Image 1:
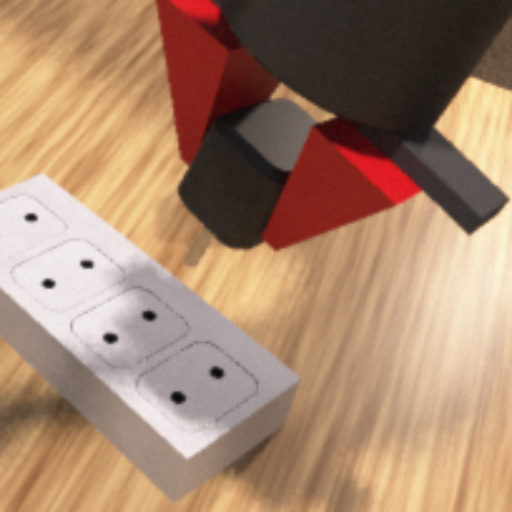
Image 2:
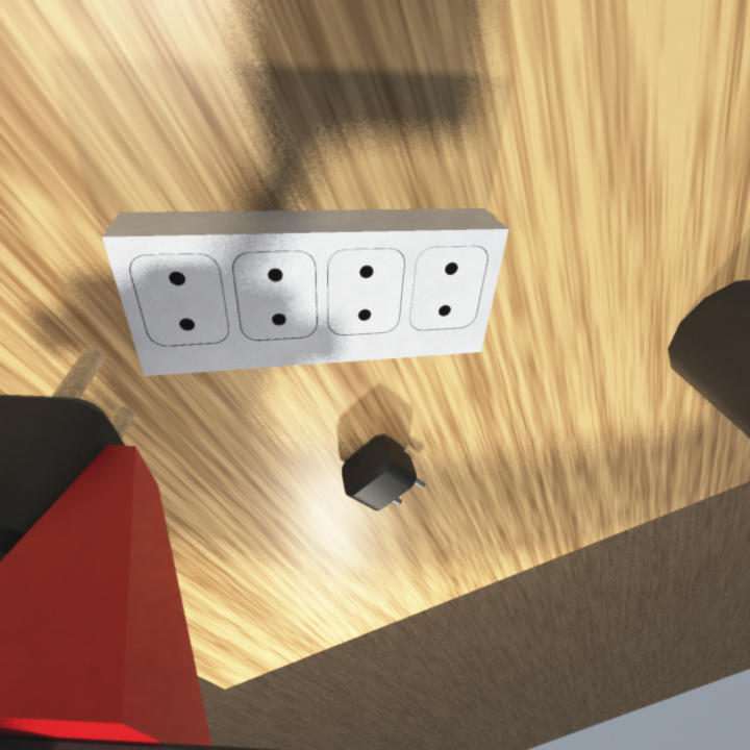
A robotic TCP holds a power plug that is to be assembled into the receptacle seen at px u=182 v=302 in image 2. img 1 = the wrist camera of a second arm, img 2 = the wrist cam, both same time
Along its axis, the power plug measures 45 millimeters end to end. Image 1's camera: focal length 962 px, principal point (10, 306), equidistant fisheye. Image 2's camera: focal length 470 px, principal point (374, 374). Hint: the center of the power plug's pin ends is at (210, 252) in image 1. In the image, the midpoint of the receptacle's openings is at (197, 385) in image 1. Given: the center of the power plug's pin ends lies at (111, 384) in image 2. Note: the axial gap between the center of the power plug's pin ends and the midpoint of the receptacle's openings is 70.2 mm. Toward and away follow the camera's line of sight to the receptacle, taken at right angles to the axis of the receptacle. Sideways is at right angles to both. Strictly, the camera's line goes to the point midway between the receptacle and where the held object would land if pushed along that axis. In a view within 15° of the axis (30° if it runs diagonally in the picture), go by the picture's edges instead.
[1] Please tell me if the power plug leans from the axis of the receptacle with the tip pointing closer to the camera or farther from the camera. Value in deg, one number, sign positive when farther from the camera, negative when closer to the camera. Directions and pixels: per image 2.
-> -13.7
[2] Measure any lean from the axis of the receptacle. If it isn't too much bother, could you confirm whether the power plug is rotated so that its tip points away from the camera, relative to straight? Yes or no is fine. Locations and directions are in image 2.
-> No
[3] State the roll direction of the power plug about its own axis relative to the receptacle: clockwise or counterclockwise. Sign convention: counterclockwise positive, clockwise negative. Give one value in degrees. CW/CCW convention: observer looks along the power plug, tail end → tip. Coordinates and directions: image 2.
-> 2.6
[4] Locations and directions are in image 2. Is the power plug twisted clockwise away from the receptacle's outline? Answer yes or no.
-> No
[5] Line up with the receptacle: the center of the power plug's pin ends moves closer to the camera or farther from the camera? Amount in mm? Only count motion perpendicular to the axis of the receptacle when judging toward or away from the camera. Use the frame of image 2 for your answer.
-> Farther, 13.1 mm
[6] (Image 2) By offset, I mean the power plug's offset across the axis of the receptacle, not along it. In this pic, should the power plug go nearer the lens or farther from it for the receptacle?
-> Farther
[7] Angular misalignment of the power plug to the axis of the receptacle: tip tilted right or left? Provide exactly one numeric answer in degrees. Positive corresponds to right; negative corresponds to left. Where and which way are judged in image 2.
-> 8.1
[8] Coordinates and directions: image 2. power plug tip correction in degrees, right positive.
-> -8.1
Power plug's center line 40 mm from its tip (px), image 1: (276, 147)
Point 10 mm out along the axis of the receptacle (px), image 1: (203, 364)
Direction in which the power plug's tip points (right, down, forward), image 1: [-0.29, 0.63, 0.72]
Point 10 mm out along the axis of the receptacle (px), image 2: (178, 315)
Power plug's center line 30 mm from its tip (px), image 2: (41, 501)
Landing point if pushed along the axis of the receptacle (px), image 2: (159, 260)
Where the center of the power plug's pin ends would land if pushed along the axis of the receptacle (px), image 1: (172, 415)
